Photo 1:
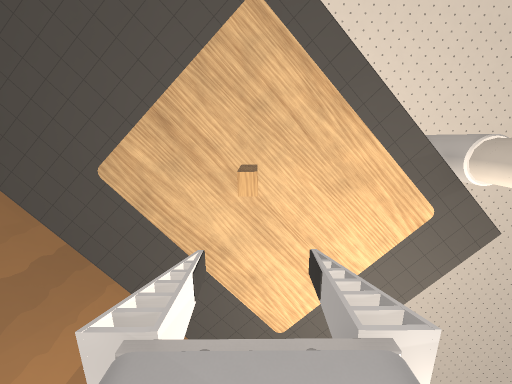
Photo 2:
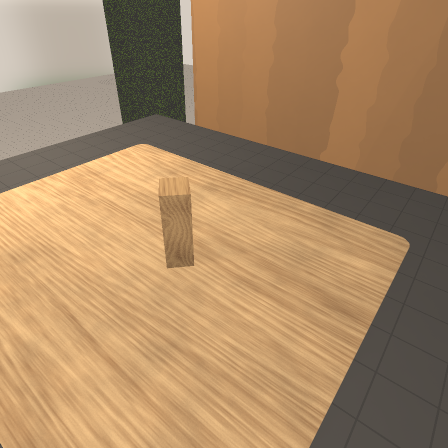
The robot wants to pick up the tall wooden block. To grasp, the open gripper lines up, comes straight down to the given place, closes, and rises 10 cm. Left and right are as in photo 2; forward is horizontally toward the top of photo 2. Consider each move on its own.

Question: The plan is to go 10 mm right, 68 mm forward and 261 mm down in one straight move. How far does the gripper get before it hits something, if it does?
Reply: All the way

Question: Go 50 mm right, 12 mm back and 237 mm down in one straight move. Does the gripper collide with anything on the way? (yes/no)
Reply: yes

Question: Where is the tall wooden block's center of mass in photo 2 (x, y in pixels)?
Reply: (177, 223)
